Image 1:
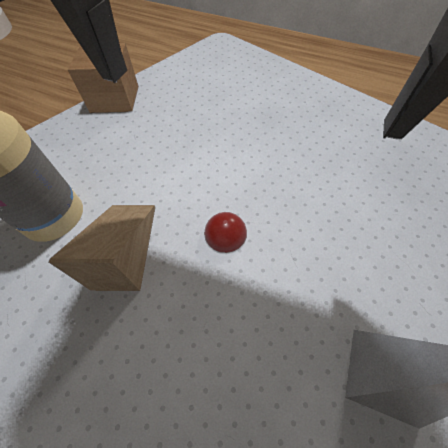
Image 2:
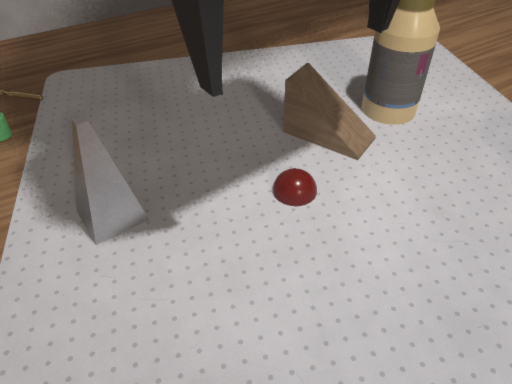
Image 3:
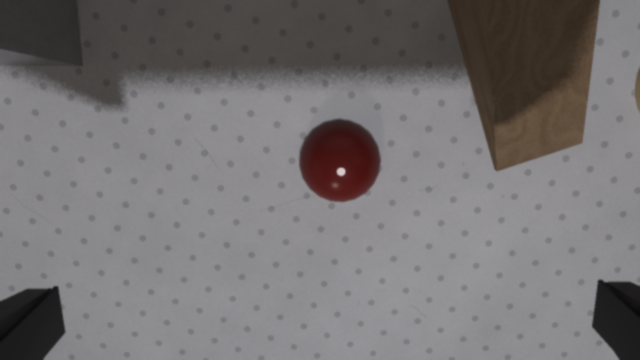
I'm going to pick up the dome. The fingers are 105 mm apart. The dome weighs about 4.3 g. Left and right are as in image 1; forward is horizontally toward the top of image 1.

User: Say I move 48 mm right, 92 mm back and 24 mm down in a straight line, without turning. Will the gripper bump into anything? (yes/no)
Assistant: no
